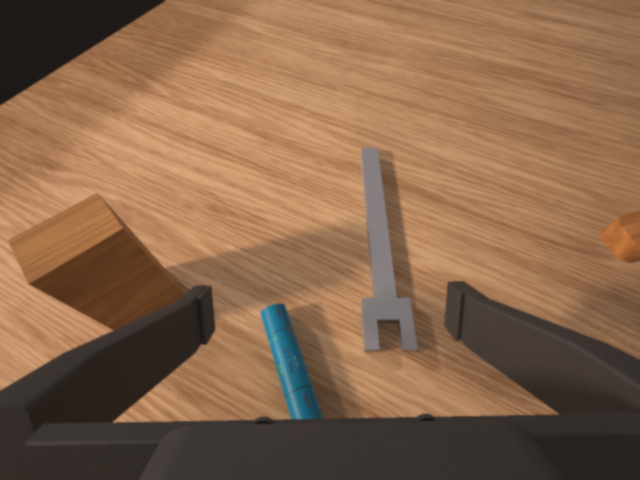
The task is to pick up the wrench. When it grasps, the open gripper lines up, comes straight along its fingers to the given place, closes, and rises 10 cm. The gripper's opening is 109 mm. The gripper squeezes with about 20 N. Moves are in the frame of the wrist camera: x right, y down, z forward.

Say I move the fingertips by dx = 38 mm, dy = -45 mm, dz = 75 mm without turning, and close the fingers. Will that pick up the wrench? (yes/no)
no

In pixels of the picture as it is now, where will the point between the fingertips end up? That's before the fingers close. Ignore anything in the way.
[380, 219]

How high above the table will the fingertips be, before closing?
17 mm

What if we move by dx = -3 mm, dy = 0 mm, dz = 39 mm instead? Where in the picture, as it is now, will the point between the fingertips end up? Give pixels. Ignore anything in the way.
[322, 292]

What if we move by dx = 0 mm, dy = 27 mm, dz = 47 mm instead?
[327, 334]

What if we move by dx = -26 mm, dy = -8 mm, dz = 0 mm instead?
[275, 288]

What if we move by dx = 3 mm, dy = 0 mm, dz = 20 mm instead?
[333, 298]
